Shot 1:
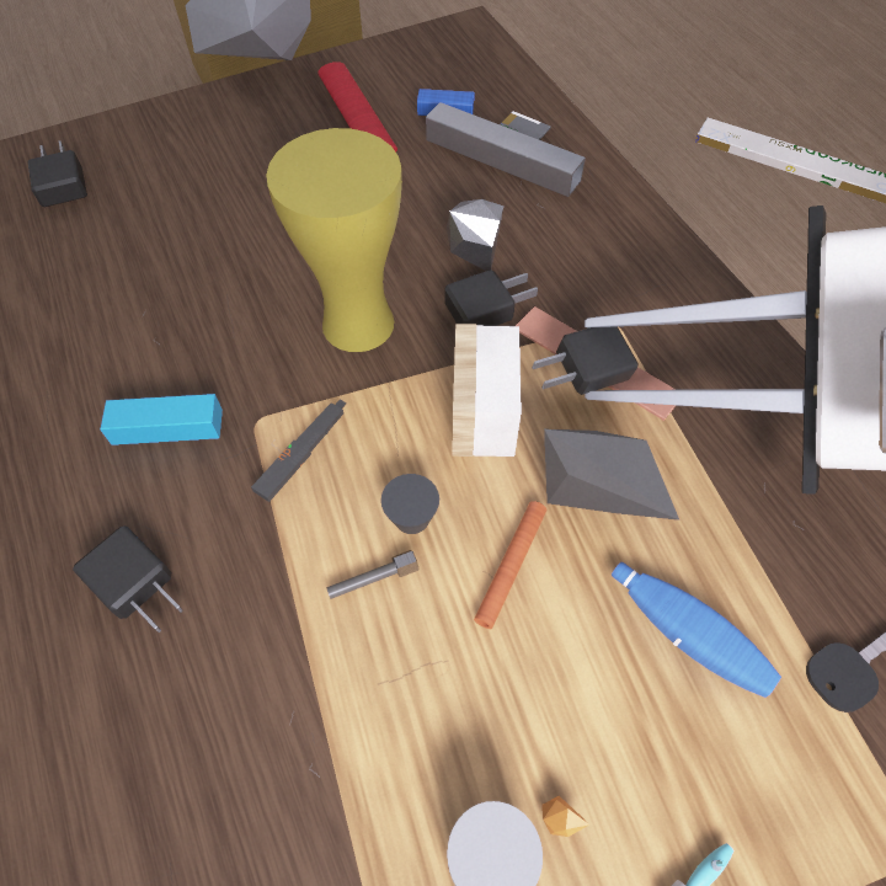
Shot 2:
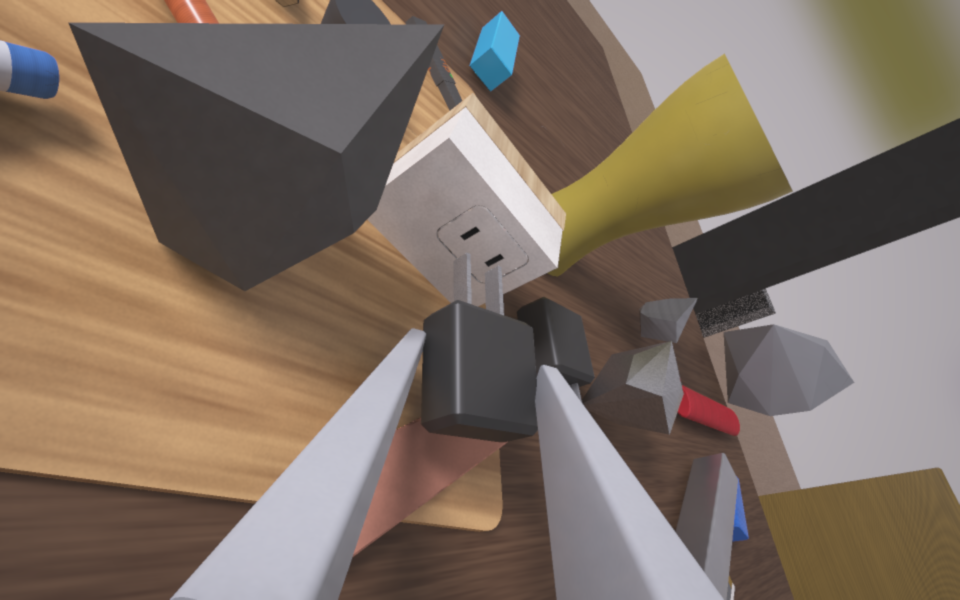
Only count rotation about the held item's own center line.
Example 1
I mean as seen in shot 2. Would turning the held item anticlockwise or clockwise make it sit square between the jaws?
Anticlockwise
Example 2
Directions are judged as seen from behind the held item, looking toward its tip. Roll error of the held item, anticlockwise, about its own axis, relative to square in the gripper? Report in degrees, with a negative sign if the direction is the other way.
-31
